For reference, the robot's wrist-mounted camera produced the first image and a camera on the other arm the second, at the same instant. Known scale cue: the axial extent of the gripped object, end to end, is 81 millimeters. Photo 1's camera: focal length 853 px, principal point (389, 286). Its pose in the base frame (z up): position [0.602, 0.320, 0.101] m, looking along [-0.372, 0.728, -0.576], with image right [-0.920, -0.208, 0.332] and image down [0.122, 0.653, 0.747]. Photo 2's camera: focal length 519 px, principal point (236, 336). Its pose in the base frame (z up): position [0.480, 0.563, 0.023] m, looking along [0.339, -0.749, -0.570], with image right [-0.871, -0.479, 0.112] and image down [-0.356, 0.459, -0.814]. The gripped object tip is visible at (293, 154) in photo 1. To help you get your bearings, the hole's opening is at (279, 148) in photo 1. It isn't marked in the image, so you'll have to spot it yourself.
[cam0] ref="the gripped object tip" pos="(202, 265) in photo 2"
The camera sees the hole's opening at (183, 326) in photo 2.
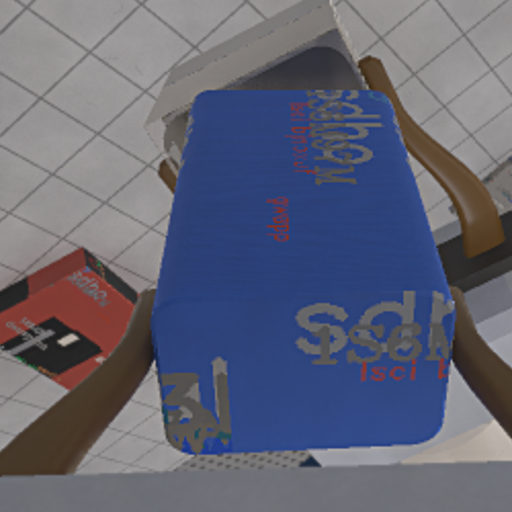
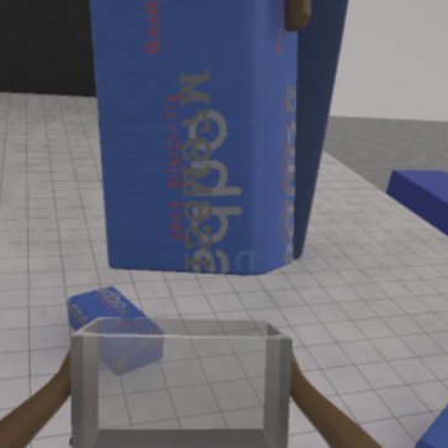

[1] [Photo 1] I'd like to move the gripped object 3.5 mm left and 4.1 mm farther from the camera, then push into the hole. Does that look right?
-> Not yet. Swing the gripped object's rear end 7° closer to the camera, pivoting on its tip. Turn it 28° counterclockwise, as seen from its rear end. Then make that move, and guide it straight in.
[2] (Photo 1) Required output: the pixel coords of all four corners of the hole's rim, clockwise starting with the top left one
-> (151, 129), (335, 34), (400, 166), (228, 250)
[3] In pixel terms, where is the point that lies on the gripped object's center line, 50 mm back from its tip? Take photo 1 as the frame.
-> (300, 271)
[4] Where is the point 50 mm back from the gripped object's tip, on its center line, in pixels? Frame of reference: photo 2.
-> (198, 70)
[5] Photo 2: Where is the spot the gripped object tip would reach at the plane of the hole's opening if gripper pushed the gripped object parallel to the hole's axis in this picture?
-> (201, 325)
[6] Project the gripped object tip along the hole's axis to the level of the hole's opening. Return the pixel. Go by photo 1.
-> (293, 132)
